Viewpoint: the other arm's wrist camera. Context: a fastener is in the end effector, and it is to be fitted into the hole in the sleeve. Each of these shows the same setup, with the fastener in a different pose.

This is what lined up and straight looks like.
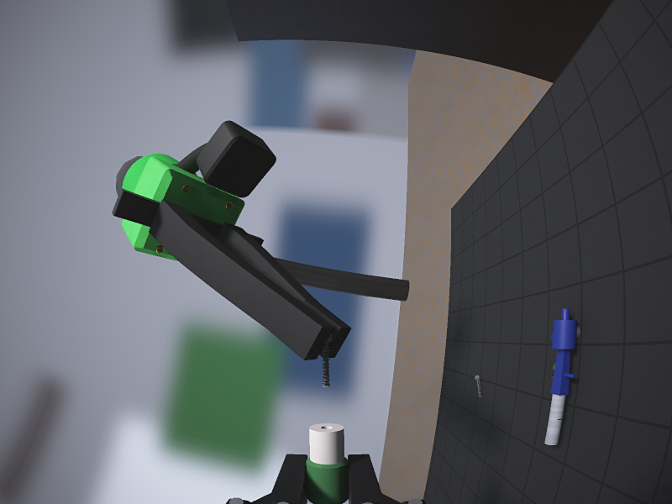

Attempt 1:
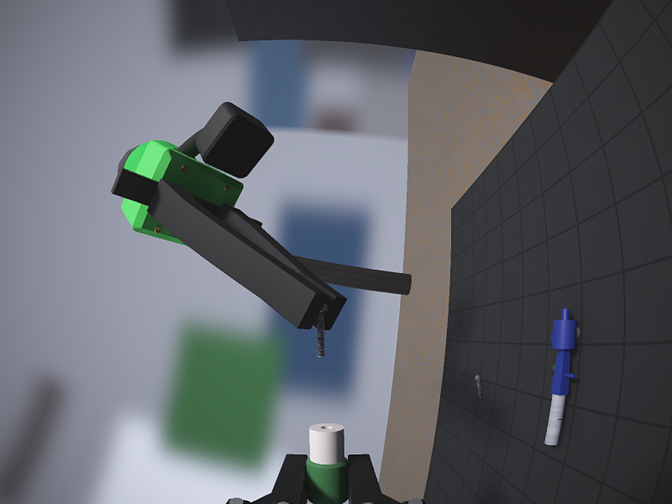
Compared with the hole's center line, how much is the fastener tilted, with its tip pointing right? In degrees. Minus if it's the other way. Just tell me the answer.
0.0

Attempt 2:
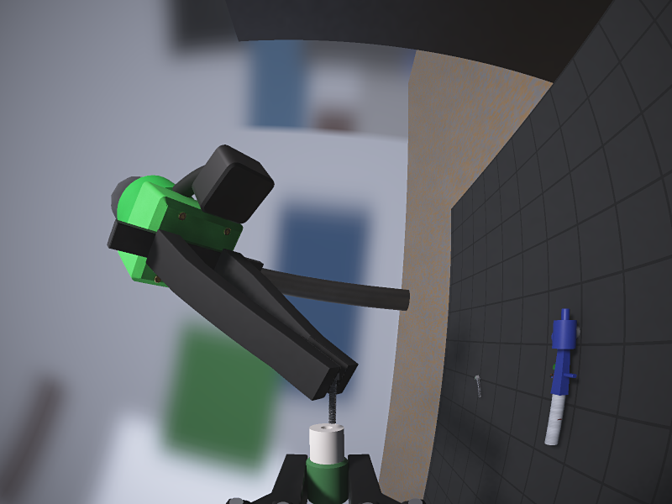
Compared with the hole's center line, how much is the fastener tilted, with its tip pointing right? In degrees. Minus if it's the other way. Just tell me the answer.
-1.7

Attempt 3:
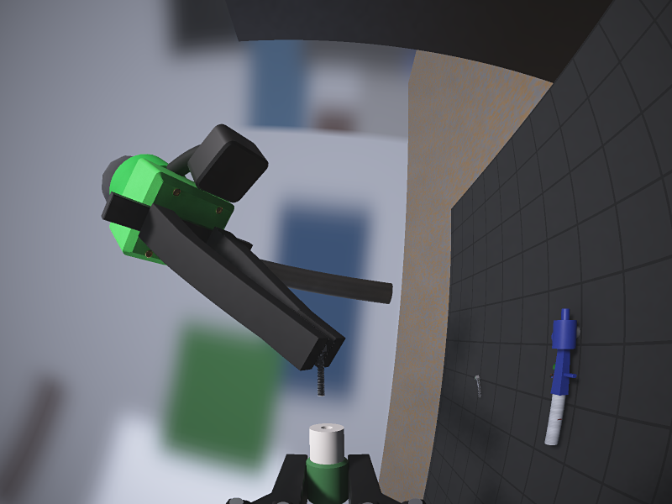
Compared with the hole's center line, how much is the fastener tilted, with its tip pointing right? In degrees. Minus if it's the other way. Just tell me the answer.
0.0

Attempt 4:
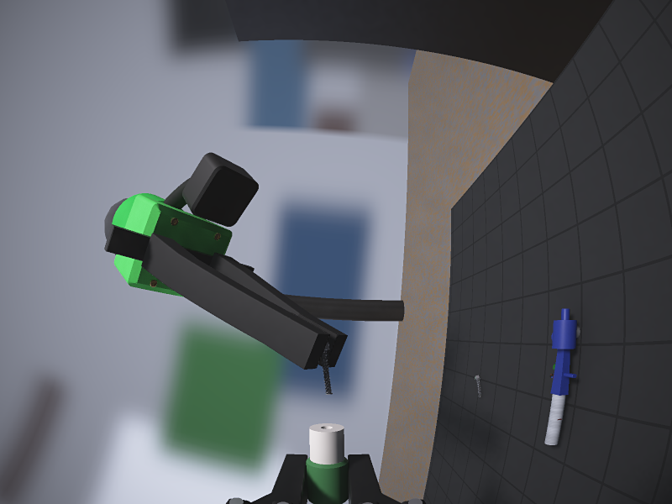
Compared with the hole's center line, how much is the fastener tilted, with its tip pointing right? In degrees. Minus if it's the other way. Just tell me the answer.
6.3

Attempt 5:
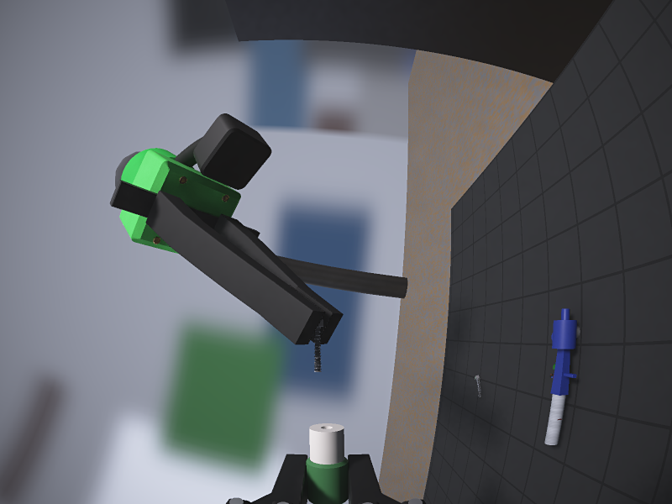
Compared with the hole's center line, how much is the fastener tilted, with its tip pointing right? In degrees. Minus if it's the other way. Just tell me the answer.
0.2
